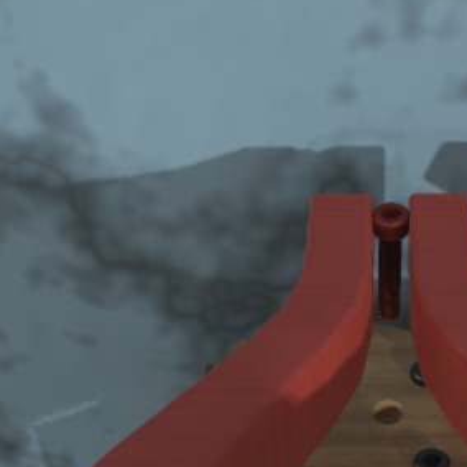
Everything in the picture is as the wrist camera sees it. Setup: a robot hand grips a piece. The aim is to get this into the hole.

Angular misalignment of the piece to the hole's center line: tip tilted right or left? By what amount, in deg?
Left, 1°
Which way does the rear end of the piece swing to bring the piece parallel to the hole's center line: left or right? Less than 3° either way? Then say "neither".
neither
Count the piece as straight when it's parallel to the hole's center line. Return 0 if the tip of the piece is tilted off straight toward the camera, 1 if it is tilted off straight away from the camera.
1
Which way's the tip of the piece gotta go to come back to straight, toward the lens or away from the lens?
Toward
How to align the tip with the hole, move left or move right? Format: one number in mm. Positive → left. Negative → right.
+0.3
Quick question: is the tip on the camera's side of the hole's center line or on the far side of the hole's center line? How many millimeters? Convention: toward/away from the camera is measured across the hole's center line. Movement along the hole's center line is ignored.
Far side, 3.3 mm
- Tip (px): (389, 313)
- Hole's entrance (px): (388, 412)
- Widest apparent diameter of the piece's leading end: 22 px
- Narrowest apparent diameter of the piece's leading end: 16 px
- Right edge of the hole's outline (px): (401, 411)
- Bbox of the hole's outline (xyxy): [375, 402, 401, 421]
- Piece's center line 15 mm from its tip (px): (390, 227)
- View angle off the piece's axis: 45°
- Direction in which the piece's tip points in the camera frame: [-0.01, 0.74, 0.67]
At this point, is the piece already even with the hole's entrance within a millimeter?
No
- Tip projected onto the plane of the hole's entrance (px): (390, 395)
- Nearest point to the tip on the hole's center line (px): (386, 329)
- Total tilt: 6°
